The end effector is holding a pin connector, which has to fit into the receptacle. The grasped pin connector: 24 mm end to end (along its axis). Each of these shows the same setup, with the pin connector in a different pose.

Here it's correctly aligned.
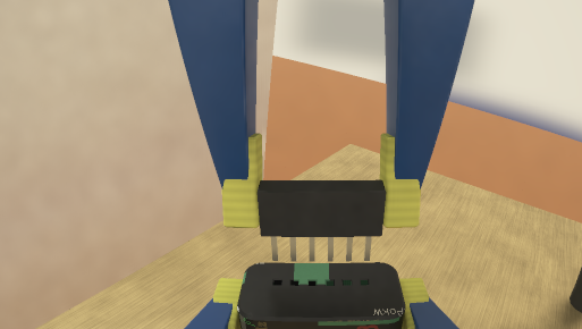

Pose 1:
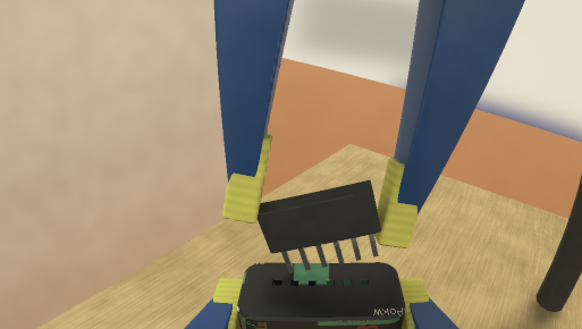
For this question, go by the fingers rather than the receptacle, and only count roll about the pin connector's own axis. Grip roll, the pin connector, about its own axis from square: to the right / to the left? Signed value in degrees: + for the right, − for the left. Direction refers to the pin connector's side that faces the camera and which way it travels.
0
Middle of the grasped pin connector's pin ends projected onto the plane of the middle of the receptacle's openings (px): (333, 272)

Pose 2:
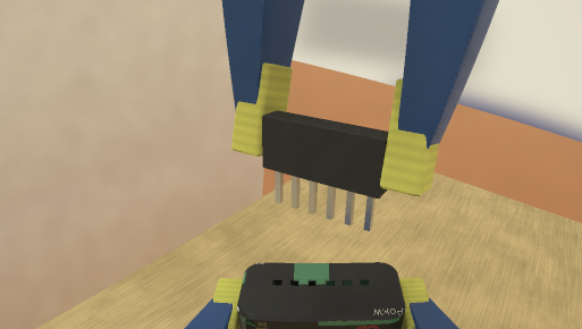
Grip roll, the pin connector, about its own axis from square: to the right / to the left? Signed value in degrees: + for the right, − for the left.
0
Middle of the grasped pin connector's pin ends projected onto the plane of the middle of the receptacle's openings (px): (320, 289)

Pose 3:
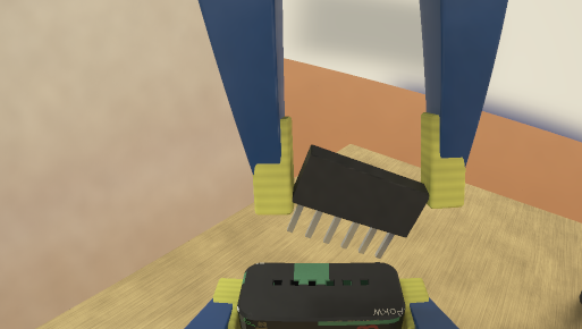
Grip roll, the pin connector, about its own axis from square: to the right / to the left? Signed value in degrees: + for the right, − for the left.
0
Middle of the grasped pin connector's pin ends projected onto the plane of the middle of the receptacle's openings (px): (333, 285)
